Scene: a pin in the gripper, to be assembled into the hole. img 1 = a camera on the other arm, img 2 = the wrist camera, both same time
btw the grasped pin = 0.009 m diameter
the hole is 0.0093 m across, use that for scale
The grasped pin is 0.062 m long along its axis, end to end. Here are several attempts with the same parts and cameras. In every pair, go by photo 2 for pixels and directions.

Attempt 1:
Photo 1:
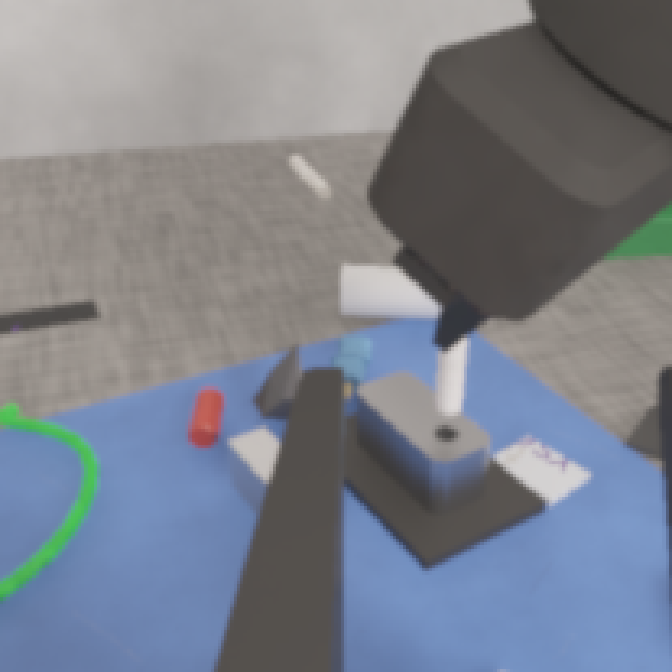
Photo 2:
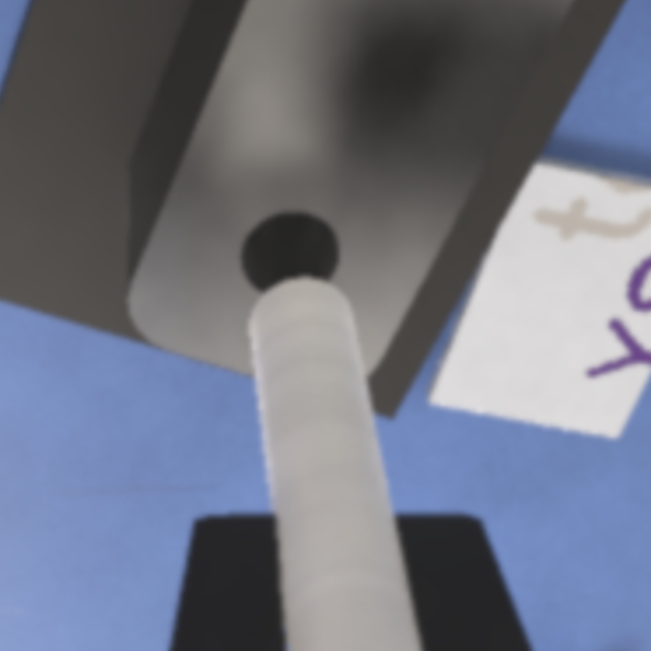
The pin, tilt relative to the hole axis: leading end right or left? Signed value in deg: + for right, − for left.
0

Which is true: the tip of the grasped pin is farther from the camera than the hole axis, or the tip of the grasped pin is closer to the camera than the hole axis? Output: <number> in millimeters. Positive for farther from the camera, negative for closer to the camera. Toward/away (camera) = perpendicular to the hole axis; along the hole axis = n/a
0.0

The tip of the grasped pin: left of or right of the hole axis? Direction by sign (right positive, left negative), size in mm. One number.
0.0

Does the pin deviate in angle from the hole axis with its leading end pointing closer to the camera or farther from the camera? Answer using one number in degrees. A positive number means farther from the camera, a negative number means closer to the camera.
0

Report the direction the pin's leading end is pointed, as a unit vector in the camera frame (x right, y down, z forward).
[-0.01, -0.66, 0.75]

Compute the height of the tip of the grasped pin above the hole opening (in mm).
11.8 mm

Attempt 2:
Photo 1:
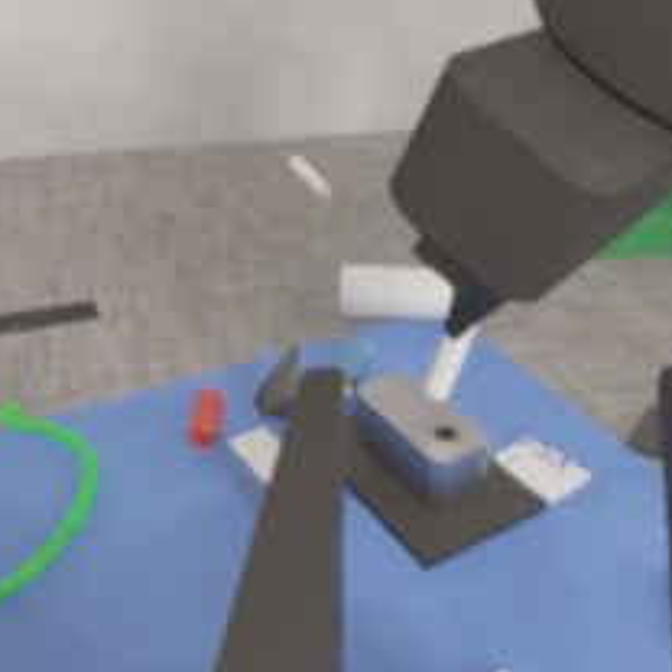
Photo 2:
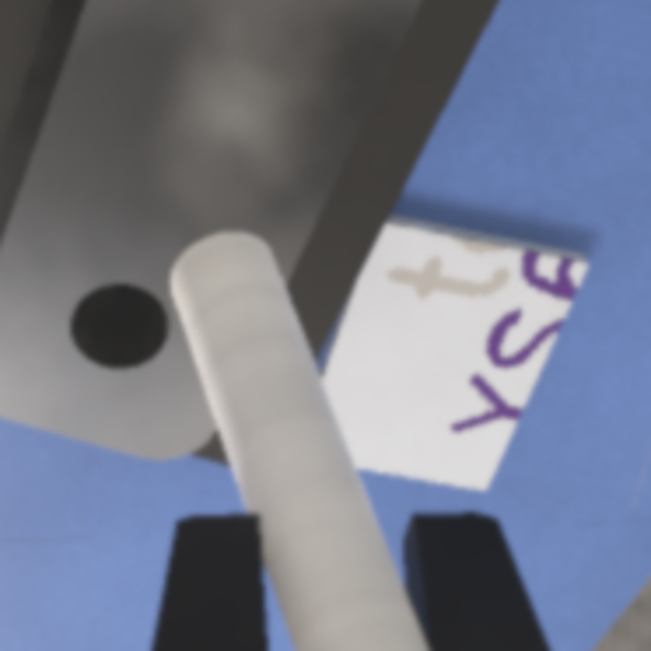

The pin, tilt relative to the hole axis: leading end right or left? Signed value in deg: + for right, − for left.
-11

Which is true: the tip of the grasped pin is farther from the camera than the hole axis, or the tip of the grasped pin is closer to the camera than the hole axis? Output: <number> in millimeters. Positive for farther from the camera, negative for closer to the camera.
-10.2

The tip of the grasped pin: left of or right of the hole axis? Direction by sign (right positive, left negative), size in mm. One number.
+9.3

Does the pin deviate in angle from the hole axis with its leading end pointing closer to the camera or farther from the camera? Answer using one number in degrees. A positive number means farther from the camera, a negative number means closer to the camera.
-13

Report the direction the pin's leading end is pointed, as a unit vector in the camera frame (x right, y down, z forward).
[-0.22, -0.79, 0.58]

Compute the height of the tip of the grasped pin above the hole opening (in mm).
8.7 mm

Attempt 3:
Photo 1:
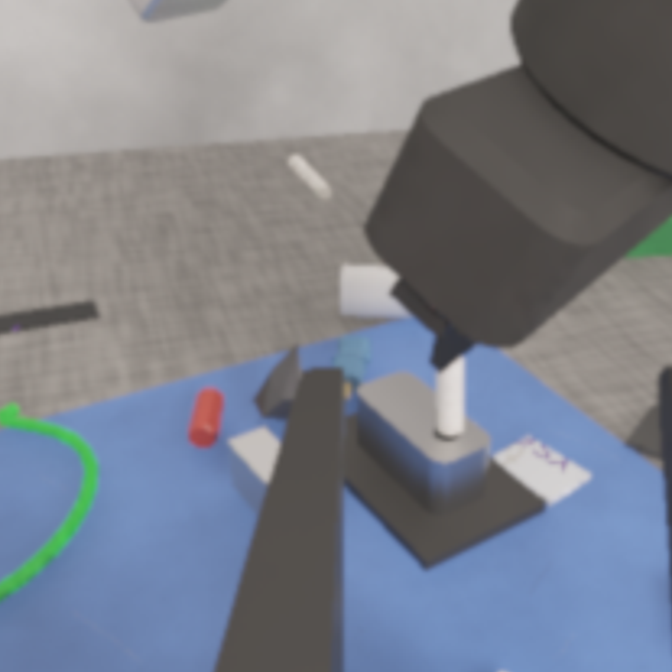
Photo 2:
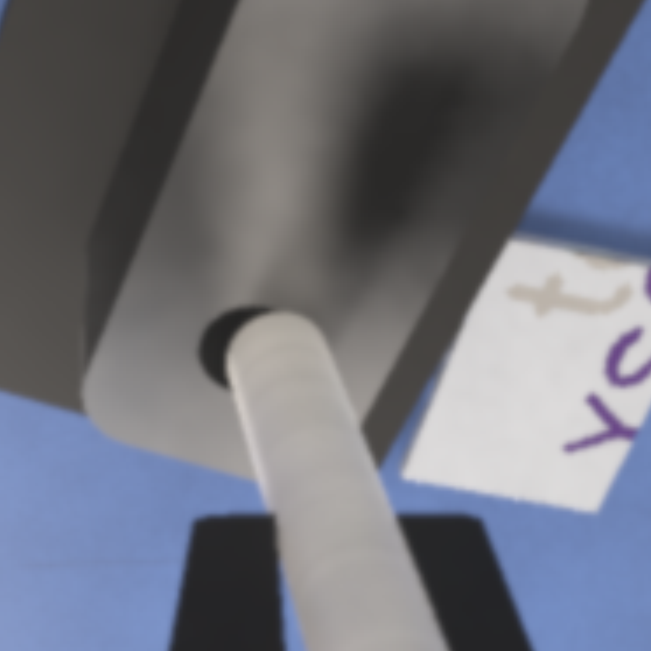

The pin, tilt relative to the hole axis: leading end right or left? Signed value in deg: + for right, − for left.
-5

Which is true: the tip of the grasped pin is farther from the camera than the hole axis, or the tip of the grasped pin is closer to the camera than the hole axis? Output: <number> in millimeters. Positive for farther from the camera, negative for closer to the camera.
+0.7

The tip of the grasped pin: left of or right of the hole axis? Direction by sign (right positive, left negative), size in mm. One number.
+2.3

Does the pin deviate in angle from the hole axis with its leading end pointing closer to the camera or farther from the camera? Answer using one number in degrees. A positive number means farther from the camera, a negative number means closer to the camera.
+7

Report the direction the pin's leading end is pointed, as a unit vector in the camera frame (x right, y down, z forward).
[-0.08, -0.56, 0.83]

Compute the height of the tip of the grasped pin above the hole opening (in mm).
1.0 mm

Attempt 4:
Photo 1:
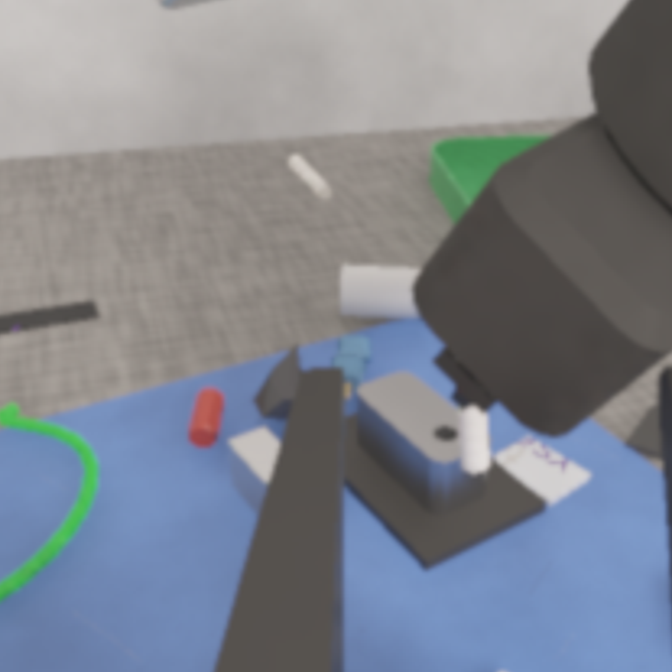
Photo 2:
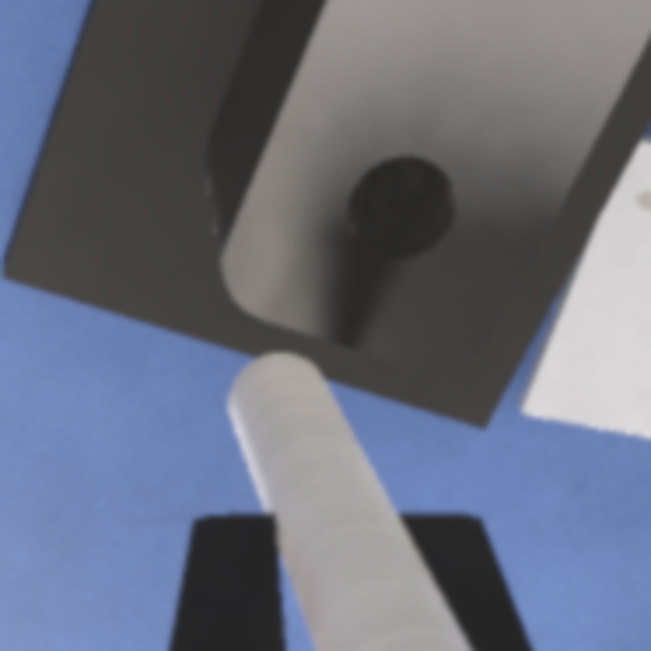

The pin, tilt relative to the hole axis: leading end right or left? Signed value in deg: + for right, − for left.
-5

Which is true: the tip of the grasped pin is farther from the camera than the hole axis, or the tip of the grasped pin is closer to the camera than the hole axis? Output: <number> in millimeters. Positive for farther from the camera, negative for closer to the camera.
+13.7

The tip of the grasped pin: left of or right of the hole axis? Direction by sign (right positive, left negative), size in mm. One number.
-15.0

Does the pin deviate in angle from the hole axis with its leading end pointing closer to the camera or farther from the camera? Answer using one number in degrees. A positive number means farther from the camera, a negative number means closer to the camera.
+9

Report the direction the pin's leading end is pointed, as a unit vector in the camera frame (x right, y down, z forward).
[-0.07, -0.43, 0.90]

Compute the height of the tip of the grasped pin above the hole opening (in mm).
0.9 mm

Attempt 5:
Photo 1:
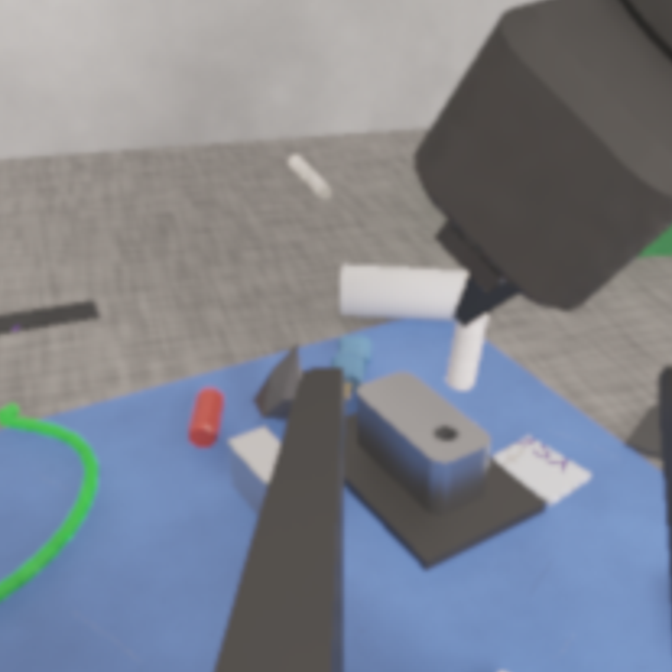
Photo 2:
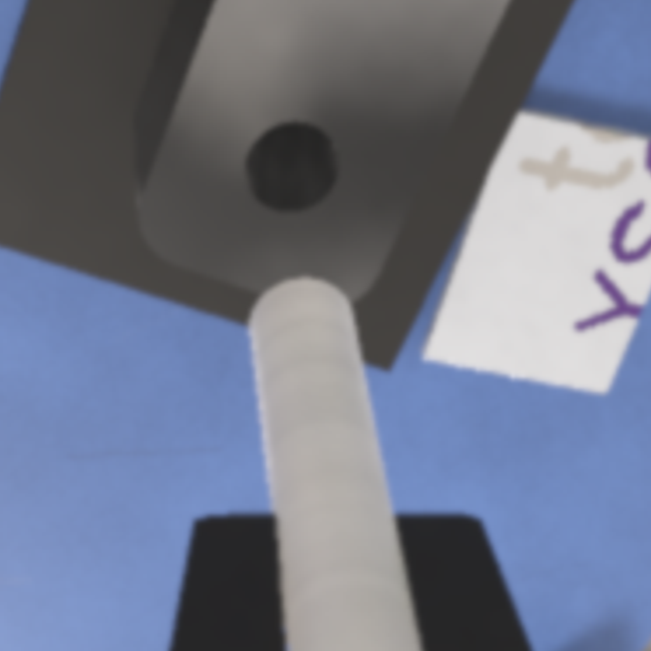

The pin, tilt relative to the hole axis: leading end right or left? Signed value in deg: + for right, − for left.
+2

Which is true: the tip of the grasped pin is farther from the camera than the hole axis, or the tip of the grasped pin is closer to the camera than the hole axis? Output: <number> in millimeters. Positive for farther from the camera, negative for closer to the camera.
+4.0

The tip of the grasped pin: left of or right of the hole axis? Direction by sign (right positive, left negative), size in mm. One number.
-2.6

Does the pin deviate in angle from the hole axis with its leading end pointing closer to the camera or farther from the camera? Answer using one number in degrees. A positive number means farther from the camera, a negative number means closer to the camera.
-5

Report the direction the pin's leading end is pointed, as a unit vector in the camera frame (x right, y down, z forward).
[-0.01, -0.66, 0.75]

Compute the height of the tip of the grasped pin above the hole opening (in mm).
24.9 mm
